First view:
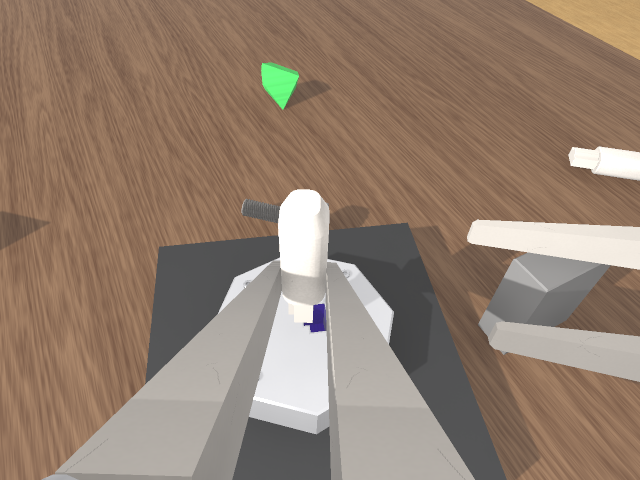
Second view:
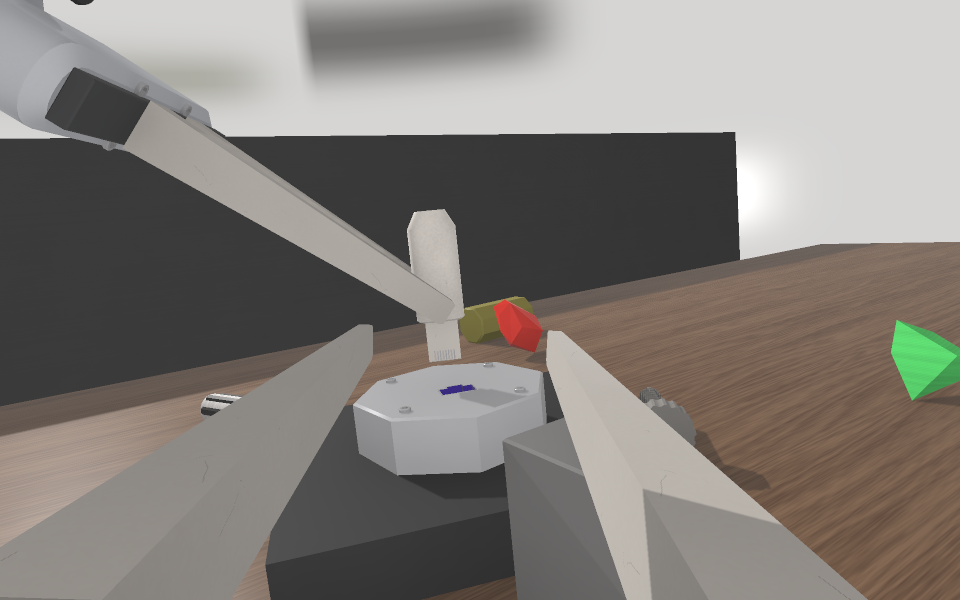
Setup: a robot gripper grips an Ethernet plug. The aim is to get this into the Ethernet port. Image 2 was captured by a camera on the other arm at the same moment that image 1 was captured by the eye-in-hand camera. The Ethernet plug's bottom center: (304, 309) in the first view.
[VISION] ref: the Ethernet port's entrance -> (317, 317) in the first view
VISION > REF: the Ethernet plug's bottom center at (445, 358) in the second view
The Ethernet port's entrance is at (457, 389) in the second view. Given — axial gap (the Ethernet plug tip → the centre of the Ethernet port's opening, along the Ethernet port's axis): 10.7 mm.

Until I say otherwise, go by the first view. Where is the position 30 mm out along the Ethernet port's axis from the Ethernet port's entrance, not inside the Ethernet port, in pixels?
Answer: (319, 270)
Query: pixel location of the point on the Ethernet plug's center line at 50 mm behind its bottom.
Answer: (304, 213)
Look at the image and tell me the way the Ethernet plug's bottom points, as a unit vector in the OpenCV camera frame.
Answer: [-0.03, 0.66, 0.75]
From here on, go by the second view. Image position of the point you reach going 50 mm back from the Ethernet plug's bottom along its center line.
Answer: (430, 222)
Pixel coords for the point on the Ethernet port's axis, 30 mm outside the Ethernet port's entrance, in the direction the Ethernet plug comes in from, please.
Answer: (449, 308)
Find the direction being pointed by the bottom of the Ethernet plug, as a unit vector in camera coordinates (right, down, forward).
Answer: [0.10, 0.99, 0.14]
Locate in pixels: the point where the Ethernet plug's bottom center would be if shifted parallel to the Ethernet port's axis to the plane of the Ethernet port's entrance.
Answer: (448, 386)
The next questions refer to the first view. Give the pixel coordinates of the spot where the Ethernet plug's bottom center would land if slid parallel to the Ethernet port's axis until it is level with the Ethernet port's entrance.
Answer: (304, 324)
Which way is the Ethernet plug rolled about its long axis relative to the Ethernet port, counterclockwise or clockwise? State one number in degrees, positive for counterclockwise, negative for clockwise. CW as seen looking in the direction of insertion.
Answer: -10
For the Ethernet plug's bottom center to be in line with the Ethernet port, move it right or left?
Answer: right
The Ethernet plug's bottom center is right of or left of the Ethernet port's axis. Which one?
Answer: left
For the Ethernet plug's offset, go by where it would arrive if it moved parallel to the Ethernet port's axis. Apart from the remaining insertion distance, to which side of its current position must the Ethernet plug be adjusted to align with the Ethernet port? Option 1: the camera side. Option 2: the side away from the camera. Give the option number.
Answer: 2
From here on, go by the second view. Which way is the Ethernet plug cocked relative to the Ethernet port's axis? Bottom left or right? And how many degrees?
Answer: 0°
